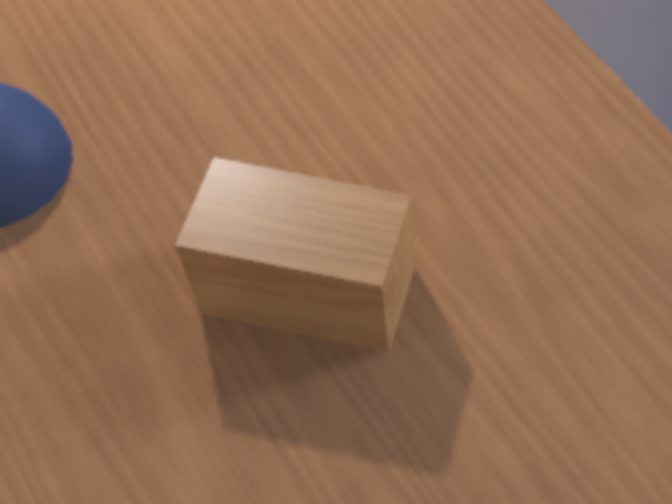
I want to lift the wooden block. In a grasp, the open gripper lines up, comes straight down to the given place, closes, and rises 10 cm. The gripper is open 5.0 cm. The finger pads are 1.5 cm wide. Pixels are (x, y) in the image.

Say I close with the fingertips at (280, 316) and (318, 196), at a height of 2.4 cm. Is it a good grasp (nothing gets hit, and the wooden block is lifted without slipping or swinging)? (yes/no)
yes
